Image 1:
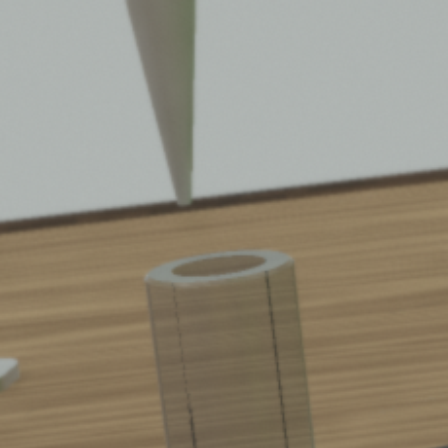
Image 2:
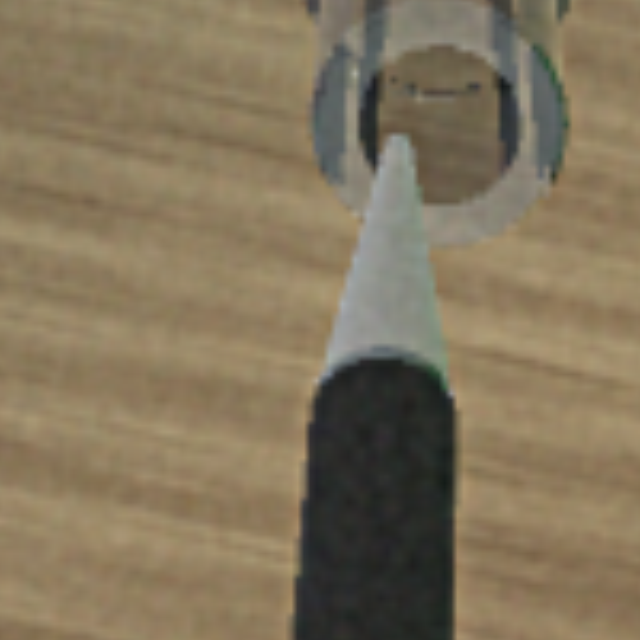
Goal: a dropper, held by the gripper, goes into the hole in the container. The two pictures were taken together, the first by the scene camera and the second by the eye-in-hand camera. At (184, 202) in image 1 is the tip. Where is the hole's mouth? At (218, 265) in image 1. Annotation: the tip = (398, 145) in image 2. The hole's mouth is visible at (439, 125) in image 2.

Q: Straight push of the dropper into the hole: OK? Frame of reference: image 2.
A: Not yet. Swing the dropper's rear end 11 degrees closer to the camera, pivoting on its tip. Move the dropper 2.2 mm right and 1.5 mm farther from the camera. Then slide it straight in.
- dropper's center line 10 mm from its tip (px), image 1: (172, 102)
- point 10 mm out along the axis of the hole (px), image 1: (205, 161)
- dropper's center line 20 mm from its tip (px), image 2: (385, 391)
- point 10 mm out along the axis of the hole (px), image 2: (440, 203)
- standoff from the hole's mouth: 6.2 mm
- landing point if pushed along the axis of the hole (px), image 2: (398, 98)
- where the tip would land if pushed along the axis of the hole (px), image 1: (192, 266)
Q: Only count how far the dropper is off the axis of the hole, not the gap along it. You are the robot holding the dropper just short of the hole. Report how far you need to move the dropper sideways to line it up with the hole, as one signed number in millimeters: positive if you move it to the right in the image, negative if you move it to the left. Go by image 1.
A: +2.5 mm
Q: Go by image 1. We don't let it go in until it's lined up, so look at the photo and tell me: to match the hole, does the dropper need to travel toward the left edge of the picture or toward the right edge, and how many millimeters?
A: Toward the right edge, 2.5 mm
